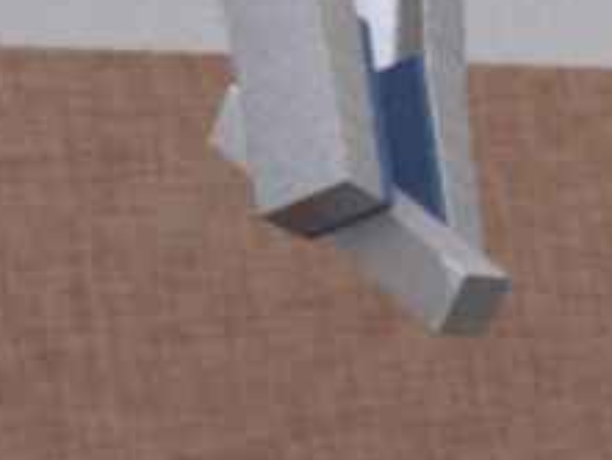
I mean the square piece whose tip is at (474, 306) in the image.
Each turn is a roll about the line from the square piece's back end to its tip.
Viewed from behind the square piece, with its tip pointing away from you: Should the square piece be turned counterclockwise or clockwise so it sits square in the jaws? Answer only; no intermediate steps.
counterclockwise
